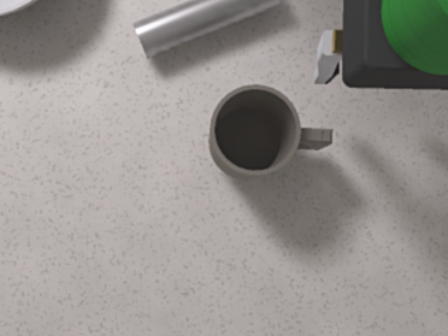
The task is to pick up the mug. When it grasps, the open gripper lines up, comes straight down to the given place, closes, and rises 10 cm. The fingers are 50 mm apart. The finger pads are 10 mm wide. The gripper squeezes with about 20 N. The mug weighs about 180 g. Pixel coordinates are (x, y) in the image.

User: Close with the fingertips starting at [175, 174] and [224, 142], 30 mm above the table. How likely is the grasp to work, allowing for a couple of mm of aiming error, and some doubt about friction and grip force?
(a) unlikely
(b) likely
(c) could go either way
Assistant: b
